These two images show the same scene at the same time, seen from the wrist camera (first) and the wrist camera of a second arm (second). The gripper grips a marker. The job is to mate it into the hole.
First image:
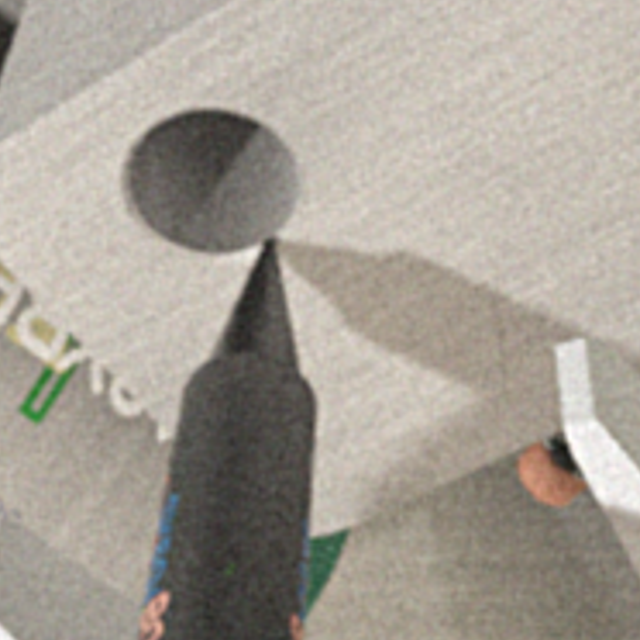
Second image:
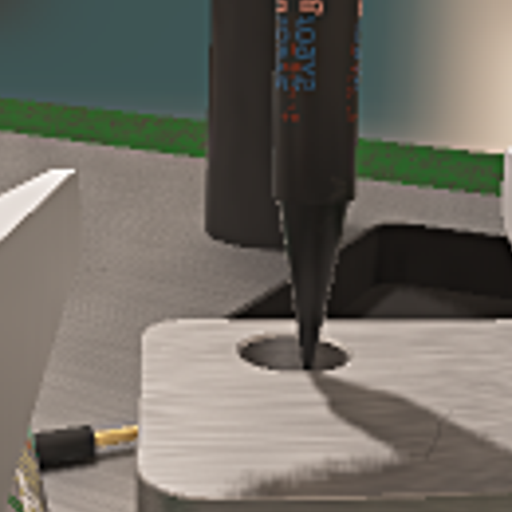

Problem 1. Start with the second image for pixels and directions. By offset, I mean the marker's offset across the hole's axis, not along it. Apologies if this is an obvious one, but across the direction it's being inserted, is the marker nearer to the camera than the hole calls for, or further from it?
nearer
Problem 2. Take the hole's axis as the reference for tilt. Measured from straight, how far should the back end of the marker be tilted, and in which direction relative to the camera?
3°, toward the camera
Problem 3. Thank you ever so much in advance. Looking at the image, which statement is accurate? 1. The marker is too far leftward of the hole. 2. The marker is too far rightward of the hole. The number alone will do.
2
